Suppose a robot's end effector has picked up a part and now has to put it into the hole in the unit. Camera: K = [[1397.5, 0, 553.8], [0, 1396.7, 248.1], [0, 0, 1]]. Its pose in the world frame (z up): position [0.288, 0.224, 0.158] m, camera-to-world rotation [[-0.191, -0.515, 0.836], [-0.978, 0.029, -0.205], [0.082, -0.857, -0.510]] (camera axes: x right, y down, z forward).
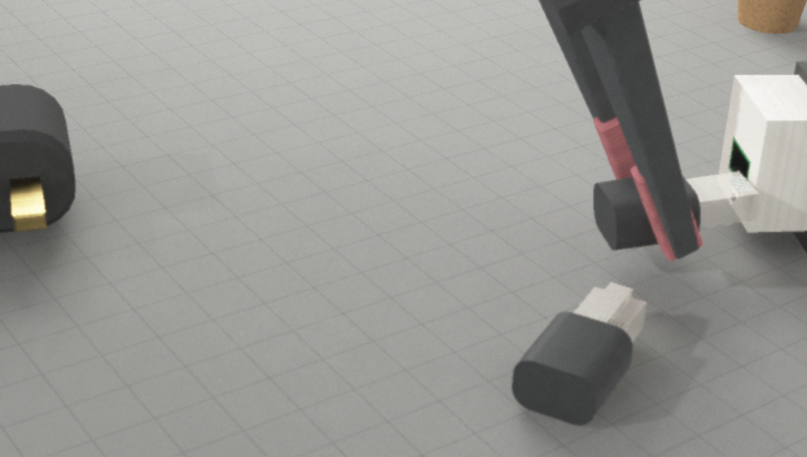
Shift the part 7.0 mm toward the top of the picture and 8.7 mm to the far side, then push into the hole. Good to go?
No. Swing the part's tail end 7° toward the top of the picture, pivoting on its tip. Roll it 2° clockwise, as seen from its tail end. Then make that move, and slide it straight in.
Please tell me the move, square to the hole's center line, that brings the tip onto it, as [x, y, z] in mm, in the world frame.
[11.0, 0.0, 2.0]
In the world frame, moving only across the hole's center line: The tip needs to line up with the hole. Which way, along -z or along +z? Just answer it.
+z
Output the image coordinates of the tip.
(749, 195)
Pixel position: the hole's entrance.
(739, 165)
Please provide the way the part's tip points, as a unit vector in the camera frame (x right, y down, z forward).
[0.96, -0.15, 0.23]
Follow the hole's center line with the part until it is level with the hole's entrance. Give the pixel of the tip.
(752, 194)
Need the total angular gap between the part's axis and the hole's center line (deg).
7°
